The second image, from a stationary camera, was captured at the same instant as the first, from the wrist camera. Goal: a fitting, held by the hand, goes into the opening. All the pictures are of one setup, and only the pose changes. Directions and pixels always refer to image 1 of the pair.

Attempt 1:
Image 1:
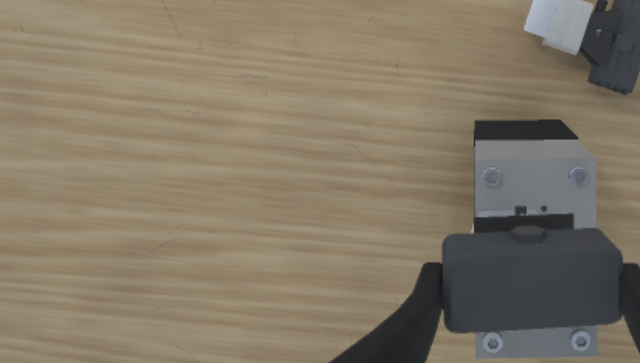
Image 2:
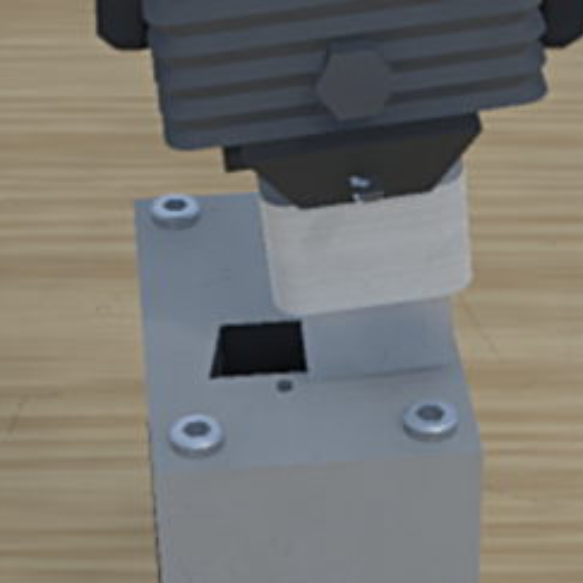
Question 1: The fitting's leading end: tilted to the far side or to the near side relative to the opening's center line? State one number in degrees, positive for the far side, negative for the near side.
0
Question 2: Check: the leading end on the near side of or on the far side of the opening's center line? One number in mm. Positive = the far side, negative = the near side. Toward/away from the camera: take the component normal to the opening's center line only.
-5.6
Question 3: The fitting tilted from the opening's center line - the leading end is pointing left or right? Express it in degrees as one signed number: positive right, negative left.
-5
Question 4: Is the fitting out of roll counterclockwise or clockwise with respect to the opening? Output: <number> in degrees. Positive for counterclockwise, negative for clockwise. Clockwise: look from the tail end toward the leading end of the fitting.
0
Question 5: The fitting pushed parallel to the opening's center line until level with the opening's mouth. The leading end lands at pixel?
x=506, y=227

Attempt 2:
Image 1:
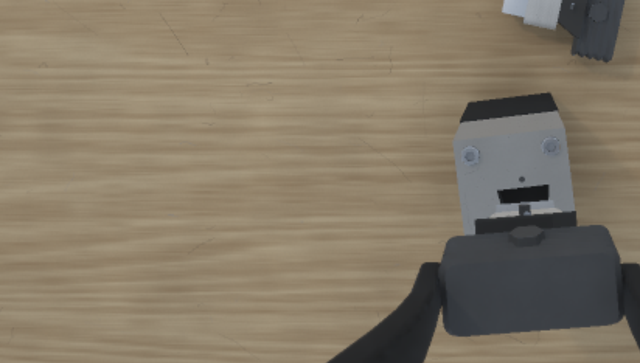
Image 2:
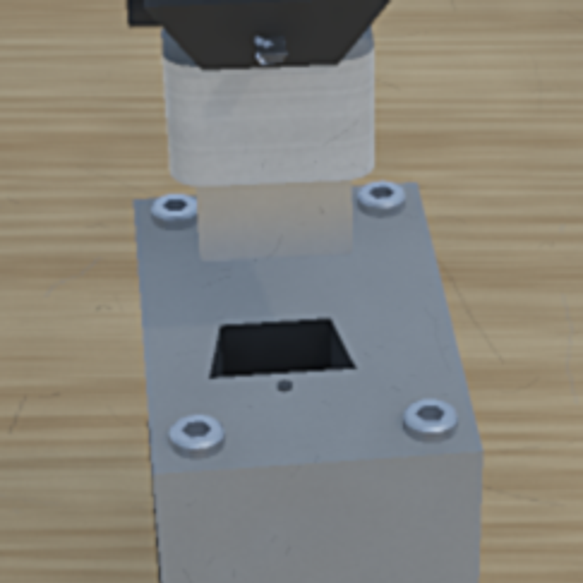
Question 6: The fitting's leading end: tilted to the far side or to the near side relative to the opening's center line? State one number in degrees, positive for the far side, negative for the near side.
0
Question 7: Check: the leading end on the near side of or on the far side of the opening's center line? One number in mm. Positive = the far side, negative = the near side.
0.0
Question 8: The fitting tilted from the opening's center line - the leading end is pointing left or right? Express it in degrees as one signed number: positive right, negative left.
0
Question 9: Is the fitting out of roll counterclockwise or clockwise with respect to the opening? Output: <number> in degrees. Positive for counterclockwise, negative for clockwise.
-2
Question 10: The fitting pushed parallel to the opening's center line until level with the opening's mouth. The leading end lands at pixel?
x=525, y=204

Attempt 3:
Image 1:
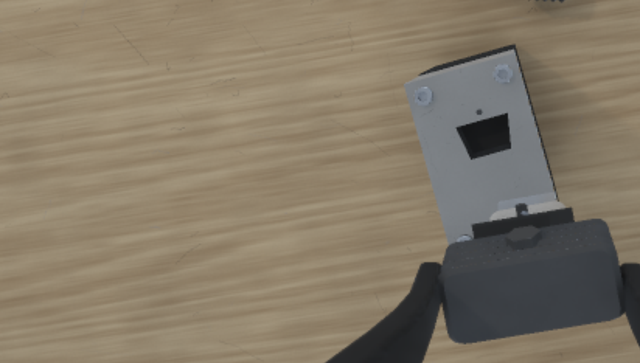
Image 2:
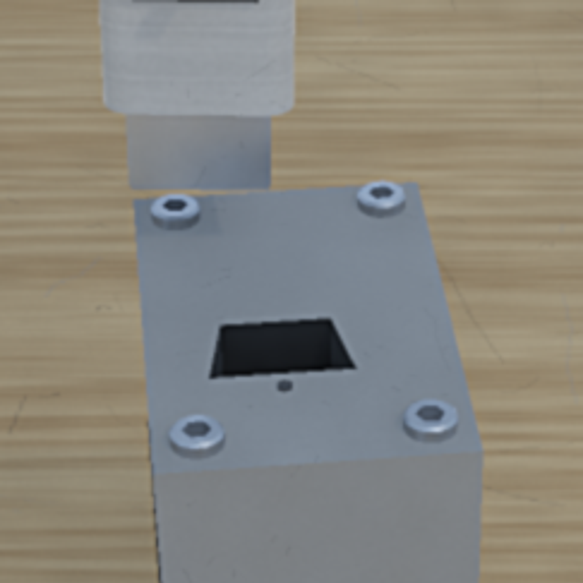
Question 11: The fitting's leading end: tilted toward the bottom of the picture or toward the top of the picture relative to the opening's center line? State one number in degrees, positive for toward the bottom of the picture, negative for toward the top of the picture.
-4
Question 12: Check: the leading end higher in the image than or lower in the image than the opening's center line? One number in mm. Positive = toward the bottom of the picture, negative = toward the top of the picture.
+22.0
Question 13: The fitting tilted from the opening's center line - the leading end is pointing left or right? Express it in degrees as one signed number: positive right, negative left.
+1
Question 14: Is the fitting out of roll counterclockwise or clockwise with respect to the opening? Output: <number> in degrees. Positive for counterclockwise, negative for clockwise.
-5
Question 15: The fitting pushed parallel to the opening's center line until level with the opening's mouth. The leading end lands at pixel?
x=529, y=203

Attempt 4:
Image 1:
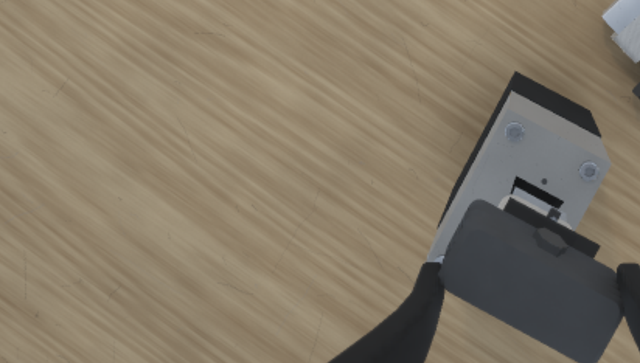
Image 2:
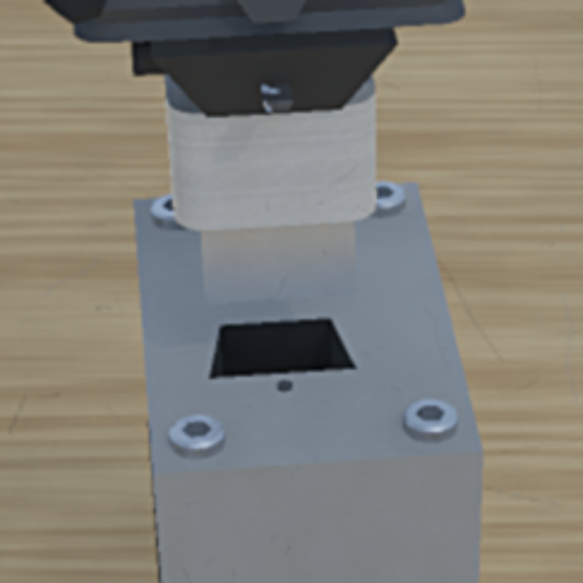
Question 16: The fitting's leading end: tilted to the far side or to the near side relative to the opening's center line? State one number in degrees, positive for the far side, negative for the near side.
0
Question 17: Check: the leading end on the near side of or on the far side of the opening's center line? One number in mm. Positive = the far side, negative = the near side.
-0.1
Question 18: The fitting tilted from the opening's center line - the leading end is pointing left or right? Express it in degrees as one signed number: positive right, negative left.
0
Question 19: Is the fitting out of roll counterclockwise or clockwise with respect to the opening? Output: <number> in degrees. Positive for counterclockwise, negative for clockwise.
0
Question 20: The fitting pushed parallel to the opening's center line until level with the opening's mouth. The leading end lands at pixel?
x=532, y=203

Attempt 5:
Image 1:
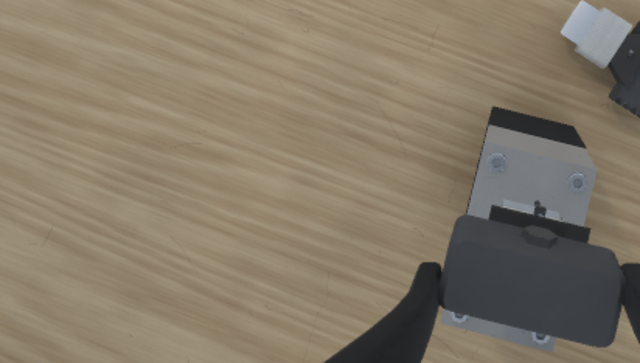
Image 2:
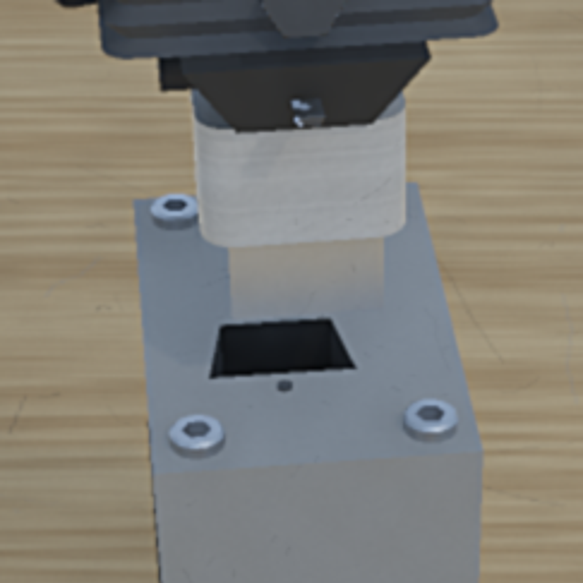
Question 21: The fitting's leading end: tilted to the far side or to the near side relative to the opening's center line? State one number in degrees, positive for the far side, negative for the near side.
0
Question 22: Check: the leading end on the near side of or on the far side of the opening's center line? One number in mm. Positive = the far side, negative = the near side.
-5.4
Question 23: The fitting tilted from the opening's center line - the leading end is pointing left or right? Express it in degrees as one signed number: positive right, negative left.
0
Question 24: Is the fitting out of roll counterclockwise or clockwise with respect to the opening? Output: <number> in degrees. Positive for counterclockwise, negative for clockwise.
+1
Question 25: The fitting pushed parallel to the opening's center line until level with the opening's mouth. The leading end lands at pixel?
x=526, y=212
